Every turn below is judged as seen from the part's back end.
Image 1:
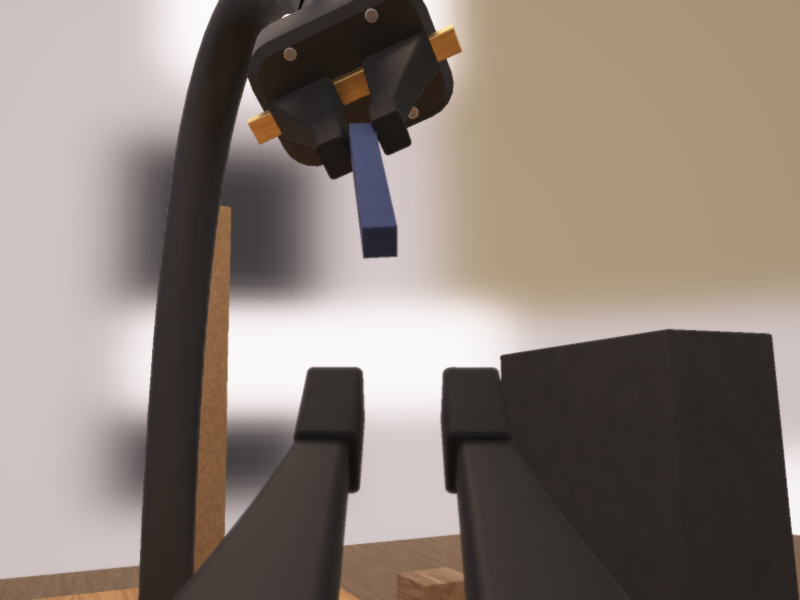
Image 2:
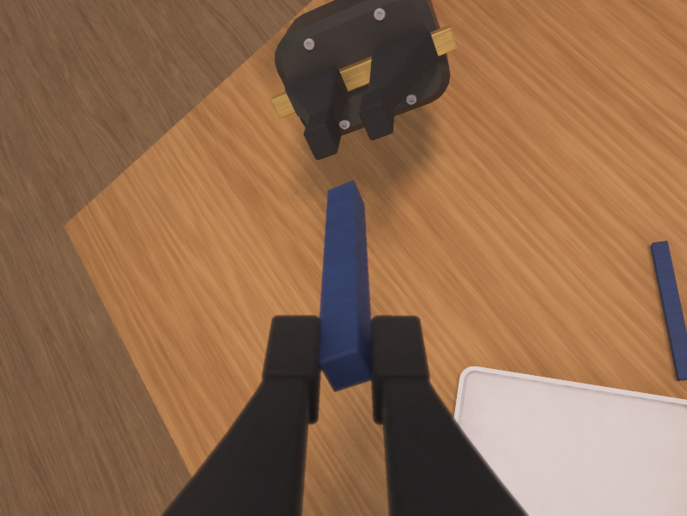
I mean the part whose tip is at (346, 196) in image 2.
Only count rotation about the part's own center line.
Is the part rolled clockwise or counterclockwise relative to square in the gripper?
Counterclockwise
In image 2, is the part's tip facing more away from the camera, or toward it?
Away
